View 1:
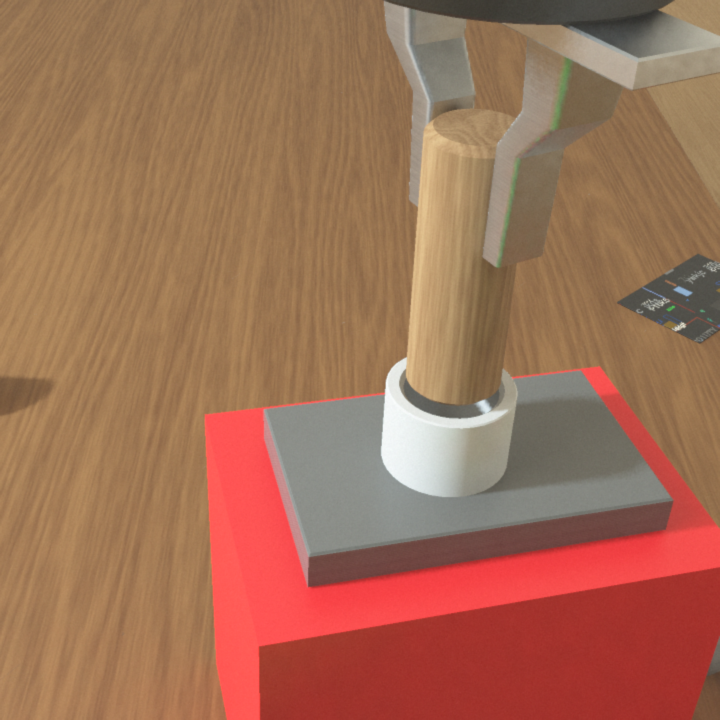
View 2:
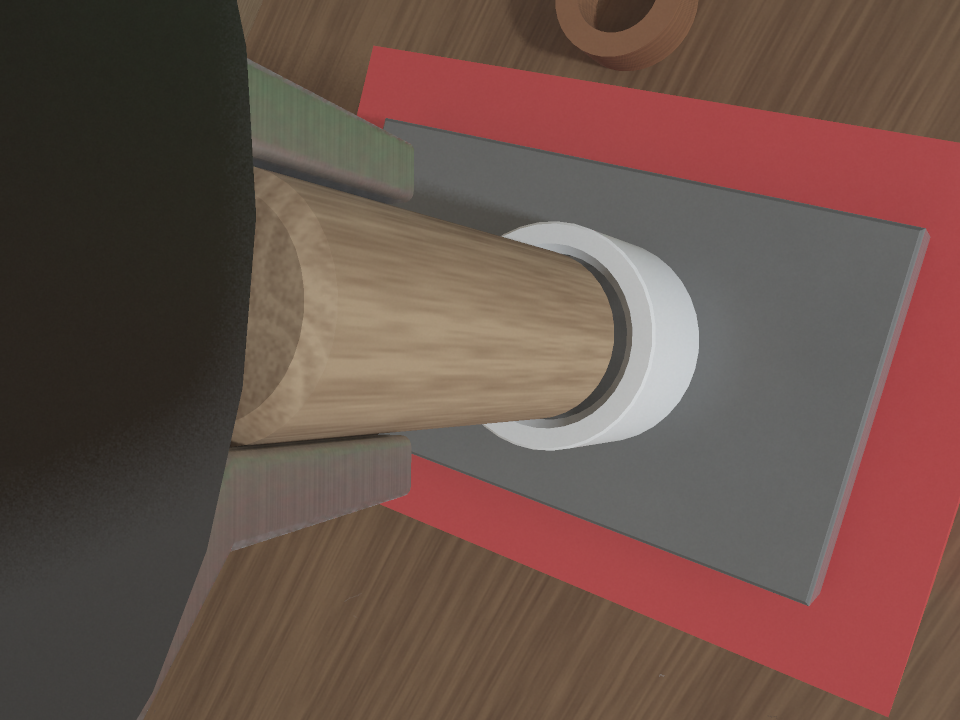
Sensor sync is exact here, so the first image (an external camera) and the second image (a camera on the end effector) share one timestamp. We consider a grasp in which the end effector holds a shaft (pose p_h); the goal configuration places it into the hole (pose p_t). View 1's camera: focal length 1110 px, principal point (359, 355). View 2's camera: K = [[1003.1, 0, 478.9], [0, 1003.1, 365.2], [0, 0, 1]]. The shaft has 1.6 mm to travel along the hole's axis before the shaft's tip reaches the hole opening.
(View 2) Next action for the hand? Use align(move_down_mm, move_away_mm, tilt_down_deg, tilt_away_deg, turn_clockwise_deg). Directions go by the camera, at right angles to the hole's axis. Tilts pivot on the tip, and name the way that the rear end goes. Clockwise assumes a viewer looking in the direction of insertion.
align(0.1, -0.1, 0, 0, 0)
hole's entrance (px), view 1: (451, 385)
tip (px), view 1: (452, 381)
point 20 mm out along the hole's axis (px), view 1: (458, 324)
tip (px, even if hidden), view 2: (539, 334)
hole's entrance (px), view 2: (543, 335)
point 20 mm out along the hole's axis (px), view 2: (484, 330)
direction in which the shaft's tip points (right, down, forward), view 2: [0.46, 0.01, 0.89]
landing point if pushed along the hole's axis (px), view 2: (543, 335)
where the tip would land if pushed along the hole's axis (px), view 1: (452, 386)
